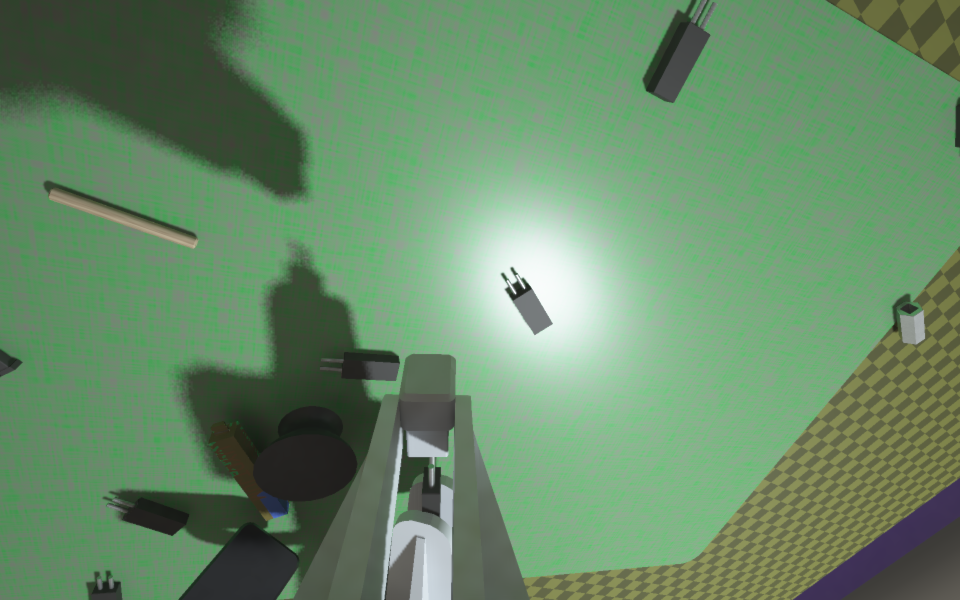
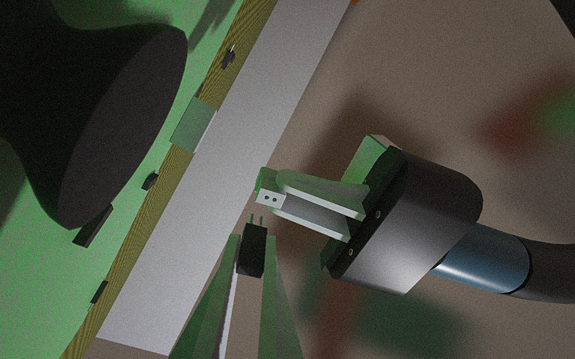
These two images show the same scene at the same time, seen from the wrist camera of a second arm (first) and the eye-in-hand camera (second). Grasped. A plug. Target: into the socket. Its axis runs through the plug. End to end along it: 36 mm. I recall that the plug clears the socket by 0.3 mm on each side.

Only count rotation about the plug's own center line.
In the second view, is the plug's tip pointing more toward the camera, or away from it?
Away
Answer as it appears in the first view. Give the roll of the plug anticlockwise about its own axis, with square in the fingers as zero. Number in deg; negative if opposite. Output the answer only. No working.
15
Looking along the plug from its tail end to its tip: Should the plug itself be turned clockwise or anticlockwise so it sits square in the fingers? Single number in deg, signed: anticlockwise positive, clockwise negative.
15
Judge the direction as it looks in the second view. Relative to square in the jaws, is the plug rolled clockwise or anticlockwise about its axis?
Clockwise
